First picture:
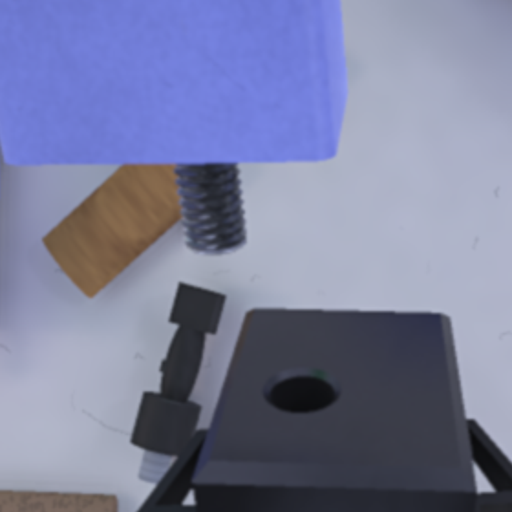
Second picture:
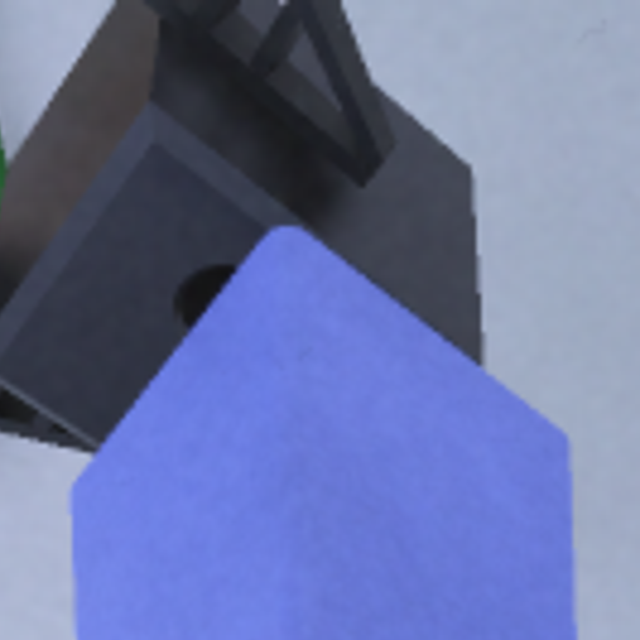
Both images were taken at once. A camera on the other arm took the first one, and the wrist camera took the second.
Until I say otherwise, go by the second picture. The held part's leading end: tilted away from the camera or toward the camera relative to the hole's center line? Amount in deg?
Away, 0.8°

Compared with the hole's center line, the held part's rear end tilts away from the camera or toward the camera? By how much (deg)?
Toward, 0.8°

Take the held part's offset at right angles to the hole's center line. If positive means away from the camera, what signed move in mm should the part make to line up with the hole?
+6.7 mm

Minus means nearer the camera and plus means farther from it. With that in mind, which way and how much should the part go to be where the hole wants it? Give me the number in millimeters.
+6.7 mm

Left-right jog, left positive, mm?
9.0 mm

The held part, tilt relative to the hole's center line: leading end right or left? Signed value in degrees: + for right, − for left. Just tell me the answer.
-2.0

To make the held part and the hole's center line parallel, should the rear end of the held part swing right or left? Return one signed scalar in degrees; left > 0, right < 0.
+2.0
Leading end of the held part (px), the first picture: (217, 243)
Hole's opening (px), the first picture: (302, 389)
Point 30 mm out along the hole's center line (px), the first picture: (293, 176)
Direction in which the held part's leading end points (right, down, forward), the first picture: [0.02, 0.83, 0.56]
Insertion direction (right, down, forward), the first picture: [-0.01, 0.81, 0.58]
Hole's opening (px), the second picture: (226, 316)
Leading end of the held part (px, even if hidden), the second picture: (316, 377)
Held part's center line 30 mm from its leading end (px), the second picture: (323, 579)
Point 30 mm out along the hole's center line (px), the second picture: (212, 497)
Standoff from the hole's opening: 19.7 mm
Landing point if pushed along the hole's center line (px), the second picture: (319, 262)
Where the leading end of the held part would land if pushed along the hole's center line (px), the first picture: (231, 372)
